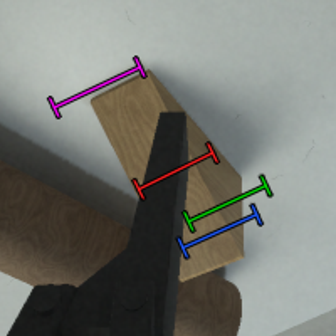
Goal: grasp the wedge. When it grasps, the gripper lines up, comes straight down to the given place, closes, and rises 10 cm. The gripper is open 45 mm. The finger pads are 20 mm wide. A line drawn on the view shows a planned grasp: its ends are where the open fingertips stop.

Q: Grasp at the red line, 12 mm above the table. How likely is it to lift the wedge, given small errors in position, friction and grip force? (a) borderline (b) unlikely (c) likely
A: c
